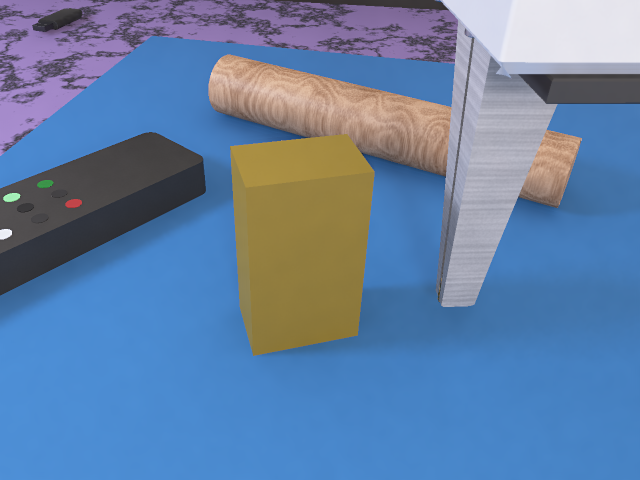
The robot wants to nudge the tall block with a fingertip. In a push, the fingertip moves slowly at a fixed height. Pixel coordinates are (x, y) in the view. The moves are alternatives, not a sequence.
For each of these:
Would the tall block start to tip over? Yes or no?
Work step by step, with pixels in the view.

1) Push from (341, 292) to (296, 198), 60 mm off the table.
Center of mass: (298, 248)
The push is 60 mm up, and the edge of the base is 14 mm past the center of mass.
Tipping takes table friction over about 0.2, and most tables have more.
Answer: Yes

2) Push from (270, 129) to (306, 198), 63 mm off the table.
Center of mass: (298, 248)
The push is 63 mm up, and the edge of the base is 14 mm past the center of mass.
Tipping takes table friction over about 0.2, and most tables have more.
Answer: Yes
